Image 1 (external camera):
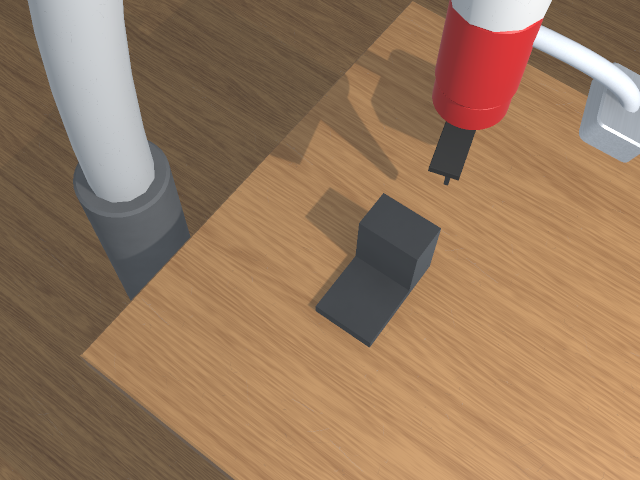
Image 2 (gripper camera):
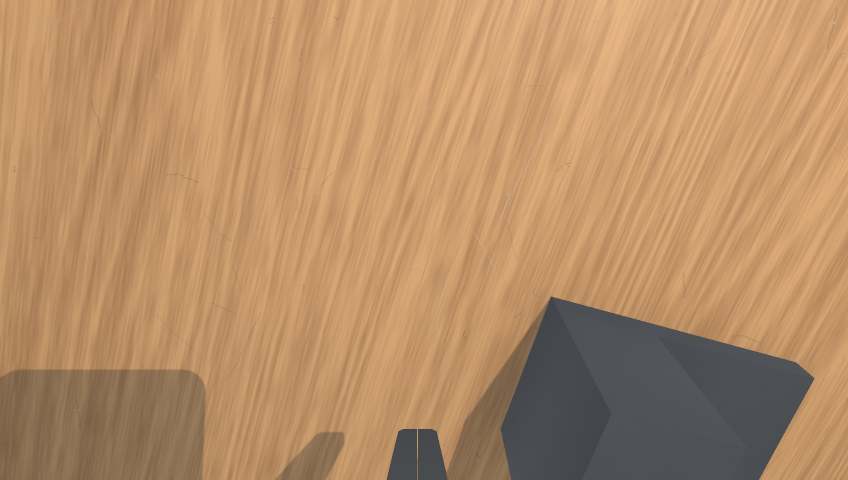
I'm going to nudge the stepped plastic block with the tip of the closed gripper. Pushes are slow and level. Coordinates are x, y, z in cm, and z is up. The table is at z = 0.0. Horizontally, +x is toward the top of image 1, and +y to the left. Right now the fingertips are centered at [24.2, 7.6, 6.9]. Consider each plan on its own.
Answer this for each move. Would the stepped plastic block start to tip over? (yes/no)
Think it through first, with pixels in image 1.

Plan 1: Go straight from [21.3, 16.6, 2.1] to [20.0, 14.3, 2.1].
Center of mass: [388, 257]
Path: [339, 237] to [366, 250]
The push is 2.1 cm up, and the edge of the base is 2.9 cm past the center of mass.
Tipping takes table friction over about 1.4, and most tables have less.
Answer: no

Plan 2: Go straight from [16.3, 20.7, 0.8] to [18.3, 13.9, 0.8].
Center of mass: [388, 257]
Path: [294, 294] to [370, 273]
The push is 0.8 cm up, and the edge of the base is 3.4 cm past the center of mass.
Tipping takes table friction over about 4.2, and most tables have less.
Answer: no

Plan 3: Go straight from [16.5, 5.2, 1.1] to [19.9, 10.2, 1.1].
Center of mass: [388, 257]
Path: [470, 290] to [411, 255]
The push is 1.1 cm up, and the edge of the base is 3.3 cm past the center of mass.
Tipping takes table friction over about 3.0, and most tables have less.
Answer: no

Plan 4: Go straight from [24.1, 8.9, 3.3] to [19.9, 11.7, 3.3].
Center of mass: [388, 257]
Path: [426, 203] to [397, 244]
The push is 3.3 cm up, and the edge of the base is 5.6 cm past the center of mass.
Tipping takes table friction over about 1.7, and most tables have less.
Answer: no

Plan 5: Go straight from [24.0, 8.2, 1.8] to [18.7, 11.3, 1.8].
Center of mass: [388, 257]
Path: [432, 212] to [400, 265]
The push is 1.8 cm up, and the edge of the base is 6.8 cm past the center of mass.
Tipping takes table friction over about 3.8, and most tables have less.
Answer: no

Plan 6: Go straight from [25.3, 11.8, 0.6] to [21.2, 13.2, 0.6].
Center of mass: [388, 257]
Path: [390, 206] to [377, 245]
The push is 0.6 cm up, and the edge of the base is 5.6 cm past the center of mass.
Tipping takes table friction over about 9.3, and most tables have less.
Answer: no
